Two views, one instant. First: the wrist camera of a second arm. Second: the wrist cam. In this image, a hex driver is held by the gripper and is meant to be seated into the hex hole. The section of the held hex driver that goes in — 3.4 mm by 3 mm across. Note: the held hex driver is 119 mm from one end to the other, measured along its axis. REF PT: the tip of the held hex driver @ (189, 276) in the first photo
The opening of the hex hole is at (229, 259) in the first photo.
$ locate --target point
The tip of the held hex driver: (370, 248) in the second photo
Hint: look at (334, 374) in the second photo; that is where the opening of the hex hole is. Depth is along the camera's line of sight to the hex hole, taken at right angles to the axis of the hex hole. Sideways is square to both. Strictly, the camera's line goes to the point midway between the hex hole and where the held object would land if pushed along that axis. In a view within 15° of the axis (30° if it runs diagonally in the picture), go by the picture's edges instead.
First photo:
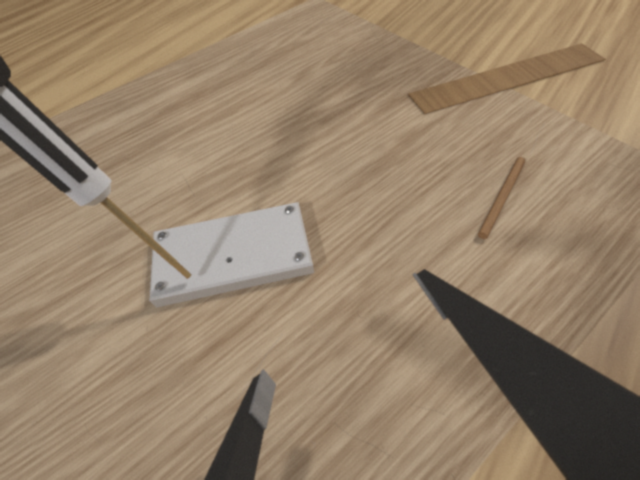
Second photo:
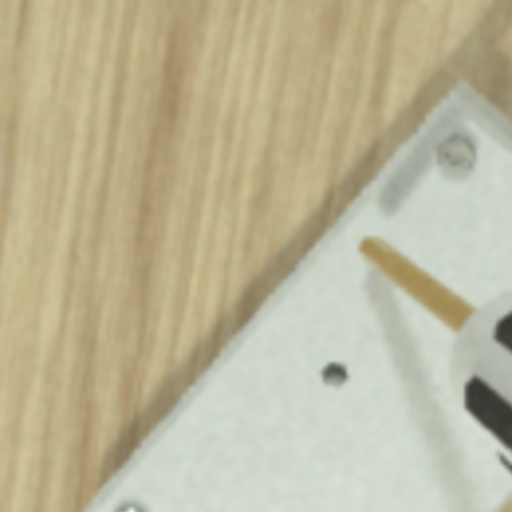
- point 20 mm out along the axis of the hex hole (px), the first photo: (217, 236)
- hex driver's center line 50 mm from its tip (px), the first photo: (102, 199)
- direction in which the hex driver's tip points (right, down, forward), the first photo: [0.46, 0.66, 0.60]
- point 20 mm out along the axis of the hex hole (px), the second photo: (298, 440)
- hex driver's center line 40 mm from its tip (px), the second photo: (476, 328)
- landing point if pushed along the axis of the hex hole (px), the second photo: (377, 236)
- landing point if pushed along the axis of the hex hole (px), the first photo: (192, 281)
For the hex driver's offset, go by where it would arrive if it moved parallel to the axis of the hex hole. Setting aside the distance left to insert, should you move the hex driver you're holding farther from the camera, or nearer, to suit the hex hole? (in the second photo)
Farther
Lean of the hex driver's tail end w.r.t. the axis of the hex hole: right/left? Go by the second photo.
right
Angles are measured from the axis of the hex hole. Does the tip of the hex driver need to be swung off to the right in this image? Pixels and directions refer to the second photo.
Yes.
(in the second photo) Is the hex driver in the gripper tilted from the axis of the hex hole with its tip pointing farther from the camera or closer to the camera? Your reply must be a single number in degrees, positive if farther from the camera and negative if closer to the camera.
17.9
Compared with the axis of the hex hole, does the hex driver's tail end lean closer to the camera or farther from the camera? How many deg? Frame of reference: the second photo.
closer, 17.9°
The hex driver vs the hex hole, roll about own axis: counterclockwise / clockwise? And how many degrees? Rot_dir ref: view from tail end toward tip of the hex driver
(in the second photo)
Can't tell exactly from this view: probably between 26.0° clockwise and 9.0° counterclockwise. I'd look again from closer, or from another side.
